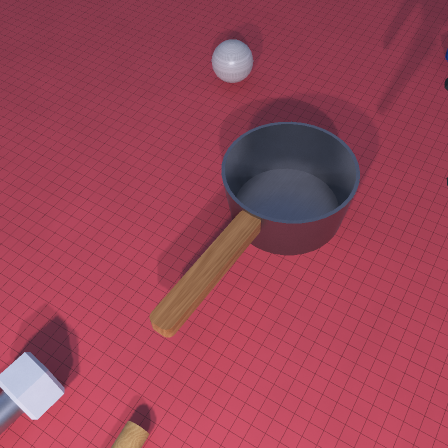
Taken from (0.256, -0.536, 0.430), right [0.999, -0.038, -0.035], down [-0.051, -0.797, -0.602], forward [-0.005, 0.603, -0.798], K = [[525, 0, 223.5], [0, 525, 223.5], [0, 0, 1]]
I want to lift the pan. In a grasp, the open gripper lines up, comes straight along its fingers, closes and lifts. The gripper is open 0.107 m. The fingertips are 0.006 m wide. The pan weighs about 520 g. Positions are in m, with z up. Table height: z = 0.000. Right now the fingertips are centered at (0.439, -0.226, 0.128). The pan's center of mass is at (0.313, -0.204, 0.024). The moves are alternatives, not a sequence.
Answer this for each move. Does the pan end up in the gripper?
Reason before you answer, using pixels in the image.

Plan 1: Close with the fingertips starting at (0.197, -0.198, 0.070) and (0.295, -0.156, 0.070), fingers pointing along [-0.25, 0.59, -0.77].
Open fingertips: (160, 170) and (261, 133)
Their height above the table: 0.070 m
Way in: clear.
Between the pads: nothing. They close 0.008 m short of it.
Answer: No.

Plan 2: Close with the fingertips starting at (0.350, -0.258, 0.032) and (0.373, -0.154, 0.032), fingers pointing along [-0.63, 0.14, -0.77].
Open fingertips: (329, 237) and (335, 155)
Their height above the table: 0.032 m
Way in: clear.
The fingers overlap it by 0.036 m from their tips.
They meet a corner or a slope.
That's too steep for friction to hold.
Answer: No.
